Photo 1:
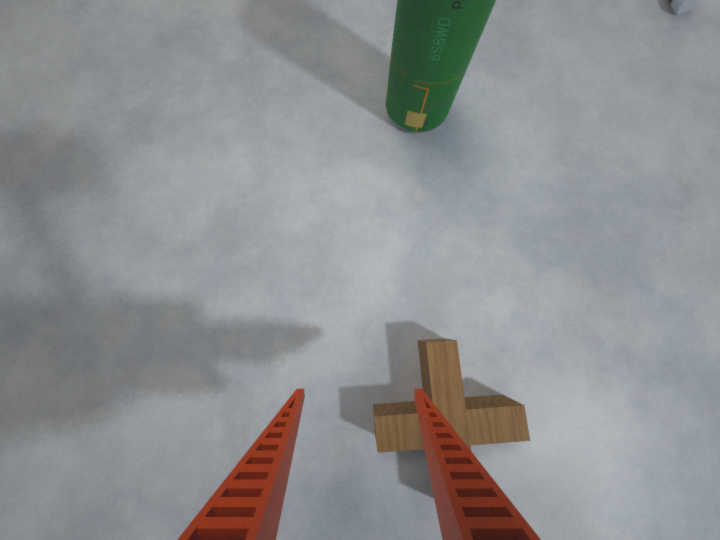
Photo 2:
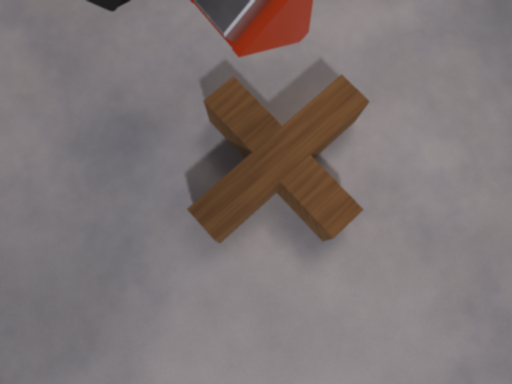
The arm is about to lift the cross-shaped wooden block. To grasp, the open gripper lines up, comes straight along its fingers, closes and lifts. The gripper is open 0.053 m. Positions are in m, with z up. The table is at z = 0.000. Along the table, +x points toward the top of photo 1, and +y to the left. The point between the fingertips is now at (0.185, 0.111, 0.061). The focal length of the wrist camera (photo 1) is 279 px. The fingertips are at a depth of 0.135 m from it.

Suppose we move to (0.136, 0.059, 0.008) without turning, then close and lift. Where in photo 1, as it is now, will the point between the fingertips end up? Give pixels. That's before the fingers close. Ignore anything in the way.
(441, 454)

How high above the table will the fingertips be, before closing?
0.008 m

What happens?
It's held firmly, and lifts cleanly.

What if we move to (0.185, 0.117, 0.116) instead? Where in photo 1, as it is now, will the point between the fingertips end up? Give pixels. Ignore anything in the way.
(338, 437)

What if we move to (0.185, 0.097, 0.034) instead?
(384, 381)

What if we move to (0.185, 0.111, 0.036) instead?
(359, 381)

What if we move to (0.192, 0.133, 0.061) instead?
(314, 378)

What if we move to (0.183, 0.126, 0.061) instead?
(328, 398)

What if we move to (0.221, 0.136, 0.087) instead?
(298, 316)

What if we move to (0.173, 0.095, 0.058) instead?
(391, 417)

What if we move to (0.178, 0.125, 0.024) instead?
(337, 391)
